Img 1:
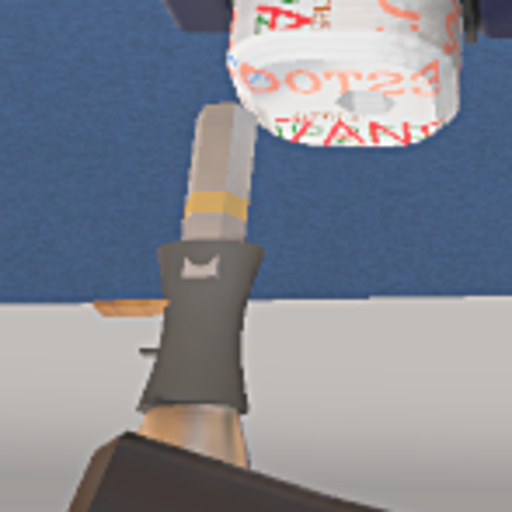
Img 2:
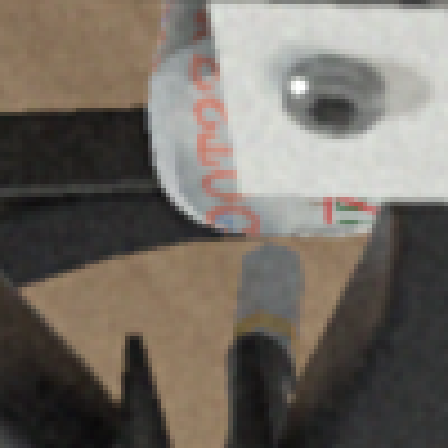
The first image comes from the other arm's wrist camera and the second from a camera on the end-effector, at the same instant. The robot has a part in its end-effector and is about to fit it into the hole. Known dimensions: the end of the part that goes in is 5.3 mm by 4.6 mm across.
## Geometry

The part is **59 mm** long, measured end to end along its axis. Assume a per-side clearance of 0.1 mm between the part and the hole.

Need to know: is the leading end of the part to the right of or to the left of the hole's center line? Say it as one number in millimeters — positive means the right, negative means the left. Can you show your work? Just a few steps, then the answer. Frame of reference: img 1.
Tip at (227, 114), hole at (365, 102)
Gap along the axis ≈ 1.6 mm
Pushed straight in, it lands at (229, 97)
Its miss has a component of 136.1 px to the left
Scale that way ≈ 11.89 px/mm
Offset = 136.1 / 11.89 = 11.4 mm
=> -11.4
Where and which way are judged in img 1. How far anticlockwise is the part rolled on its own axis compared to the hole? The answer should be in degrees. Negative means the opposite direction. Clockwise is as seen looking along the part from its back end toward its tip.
7
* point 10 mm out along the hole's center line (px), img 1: (357, 211)
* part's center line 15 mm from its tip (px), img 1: (207, 283)
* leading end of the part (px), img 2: (274, 265)
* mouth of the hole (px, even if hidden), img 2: (274, 137)
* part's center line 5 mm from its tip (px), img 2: (269, 308)
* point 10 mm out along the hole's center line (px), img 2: (263, 224)
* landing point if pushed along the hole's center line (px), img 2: (275, 251)
